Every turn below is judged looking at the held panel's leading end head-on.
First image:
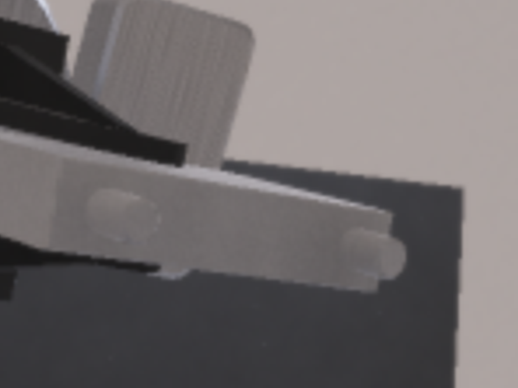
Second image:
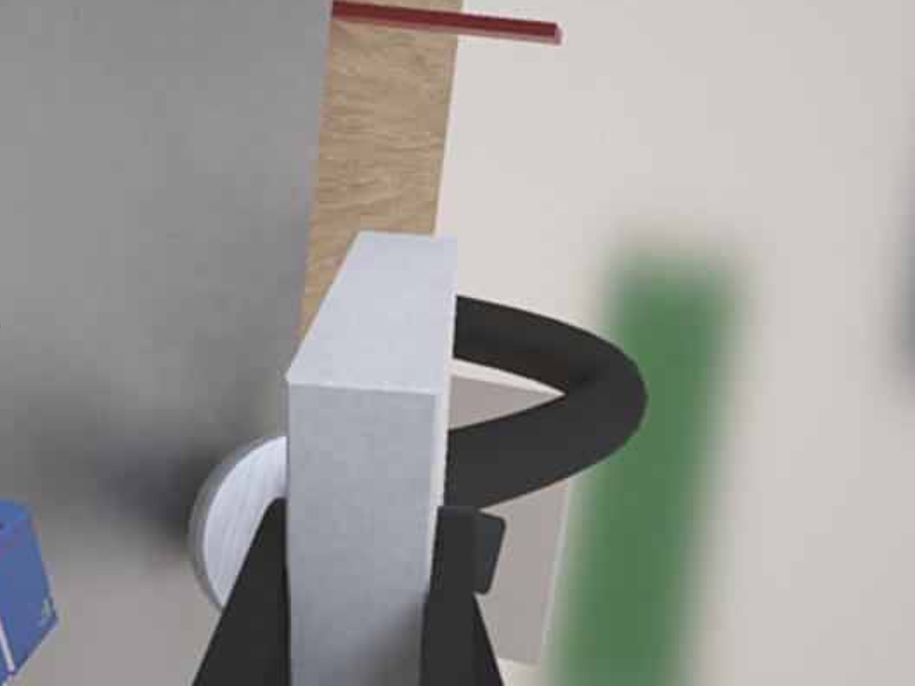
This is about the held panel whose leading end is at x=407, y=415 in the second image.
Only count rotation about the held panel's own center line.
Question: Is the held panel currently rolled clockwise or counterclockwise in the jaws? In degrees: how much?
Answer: Counterclockwise, 1°
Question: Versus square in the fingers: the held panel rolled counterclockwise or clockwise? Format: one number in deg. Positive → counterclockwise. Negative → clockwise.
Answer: 1
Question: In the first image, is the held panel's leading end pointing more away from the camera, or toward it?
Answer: Toward
